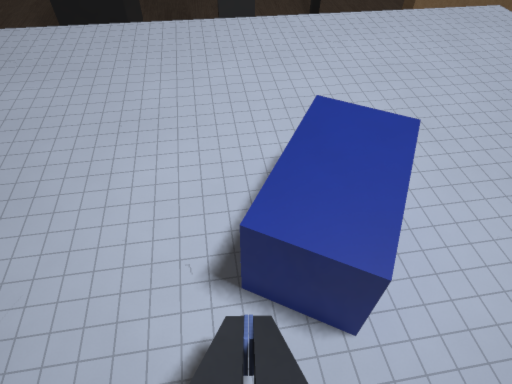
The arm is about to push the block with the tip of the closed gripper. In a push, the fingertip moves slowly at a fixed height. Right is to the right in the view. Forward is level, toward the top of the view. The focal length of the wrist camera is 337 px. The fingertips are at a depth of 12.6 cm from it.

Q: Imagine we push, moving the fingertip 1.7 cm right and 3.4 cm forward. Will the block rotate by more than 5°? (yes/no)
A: no
